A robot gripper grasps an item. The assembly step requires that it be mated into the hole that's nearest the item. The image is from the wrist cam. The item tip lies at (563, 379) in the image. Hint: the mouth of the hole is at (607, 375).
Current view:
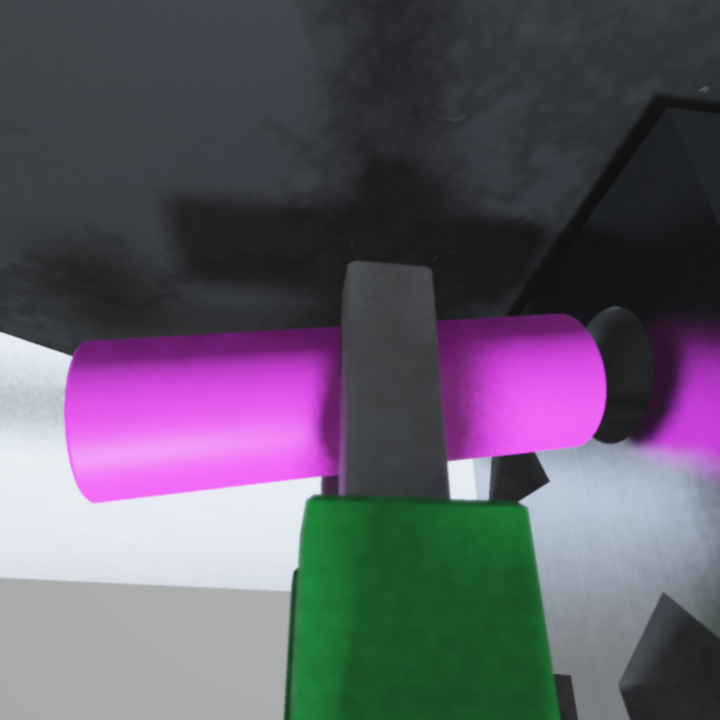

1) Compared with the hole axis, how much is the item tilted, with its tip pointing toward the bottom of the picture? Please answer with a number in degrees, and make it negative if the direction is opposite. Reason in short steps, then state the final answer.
Tip at (563, 379)
50 mm back along its center line: (356, 398)
If it were straight, that would be at (352, 366)
The difference has a component of 30.4 px toward the bottom of the picture
At about 4.56 px/mm, that's 30.4 / 4.56 = 6.7 mm
Its tail end leans asin(6.7 / 50) = 8° that way, so its tip points toward the top of the picture
Answer: -8
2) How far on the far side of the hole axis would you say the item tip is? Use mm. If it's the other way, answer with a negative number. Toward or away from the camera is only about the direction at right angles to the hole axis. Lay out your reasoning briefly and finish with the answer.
Tip at (563, 379), hole at (607, 375)
Gap along the axis ≈ 9.7 mm
Pushed straight in, it lands at (602, 382)
Its miss has a component of 4.8 px further from the camera
Scale that way ≈ 2.45 px/mm
Offset = 4.8 / 2.45 = 2.0 mm
Answer: 2.0
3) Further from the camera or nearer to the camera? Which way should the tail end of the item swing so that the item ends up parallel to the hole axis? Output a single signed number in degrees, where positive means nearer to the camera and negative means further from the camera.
-6
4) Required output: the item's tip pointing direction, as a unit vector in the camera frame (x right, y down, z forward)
[0.97, -0.07, 0.21]
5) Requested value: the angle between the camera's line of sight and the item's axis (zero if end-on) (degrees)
57
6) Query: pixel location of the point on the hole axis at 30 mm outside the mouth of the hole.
(484, 367)
